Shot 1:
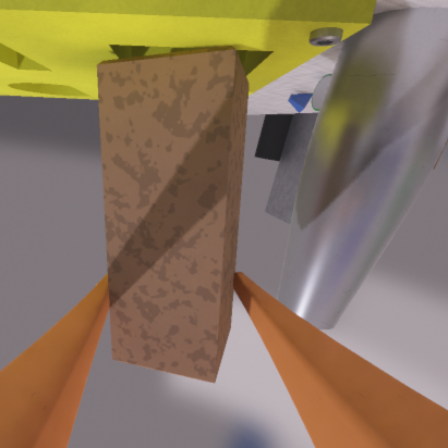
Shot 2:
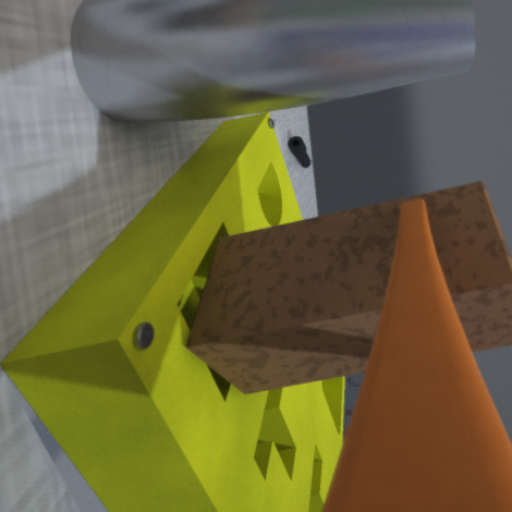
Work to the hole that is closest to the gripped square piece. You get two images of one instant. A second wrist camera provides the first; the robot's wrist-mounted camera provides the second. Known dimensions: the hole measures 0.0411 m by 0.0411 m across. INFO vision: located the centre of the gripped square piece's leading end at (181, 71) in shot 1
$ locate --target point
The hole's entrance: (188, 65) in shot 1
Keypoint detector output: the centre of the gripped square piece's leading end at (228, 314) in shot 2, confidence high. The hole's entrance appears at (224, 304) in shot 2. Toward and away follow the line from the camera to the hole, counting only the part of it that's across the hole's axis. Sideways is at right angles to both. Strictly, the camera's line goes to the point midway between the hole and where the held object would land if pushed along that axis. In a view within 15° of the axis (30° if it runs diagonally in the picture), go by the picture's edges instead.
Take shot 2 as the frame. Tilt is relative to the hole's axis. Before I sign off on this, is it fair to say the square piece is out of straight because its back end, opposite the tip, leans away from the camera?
No
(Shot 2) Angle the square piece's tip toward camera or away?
toward
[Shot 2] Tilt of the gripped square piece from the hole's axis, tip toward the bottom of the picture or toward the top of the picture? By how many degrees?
0 degrees
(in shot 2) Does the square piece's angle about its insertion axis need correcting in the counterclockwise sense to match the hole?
No.
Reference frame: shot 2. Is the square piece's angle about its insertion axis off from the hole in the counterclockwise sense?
Yes.
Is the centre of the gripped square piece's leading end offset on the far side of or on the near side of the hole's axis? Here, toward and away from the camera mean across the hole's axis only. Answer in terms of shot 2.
near side
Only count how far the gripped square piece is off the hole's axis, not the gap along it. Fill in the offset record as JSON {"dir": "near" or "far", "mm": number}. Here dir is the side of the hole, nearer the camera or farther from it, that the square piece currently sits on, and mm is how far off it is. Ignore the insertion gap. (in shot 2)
{"dir": "near", "mm": 1.4}
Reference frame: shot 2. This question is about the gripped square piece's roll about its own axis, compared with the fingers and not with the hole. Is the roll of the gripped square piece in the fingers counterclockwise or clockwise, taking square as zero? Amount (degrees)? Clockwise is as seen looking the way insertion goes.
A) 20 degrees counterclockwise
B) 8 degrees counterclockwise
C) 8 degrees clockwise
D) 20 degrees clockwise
A
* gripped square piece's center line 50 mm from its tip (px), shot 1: (178, 233)
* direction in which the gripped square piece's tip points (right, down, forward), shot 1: [0.00, -0.96, -0.30]
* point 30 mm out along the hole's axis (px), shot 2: (308, 286)
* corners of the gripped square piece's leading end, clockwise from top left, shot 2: (217, 243), (259, 293), (240, 389), (185, 345)
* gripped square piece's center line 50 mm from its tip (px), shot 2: (370, 286)
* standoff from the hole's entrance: 2.2 mm
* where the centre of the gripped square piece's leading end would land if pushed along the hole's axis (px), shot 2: (222, 316)
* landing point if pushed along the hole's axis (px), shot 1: (182, 62)
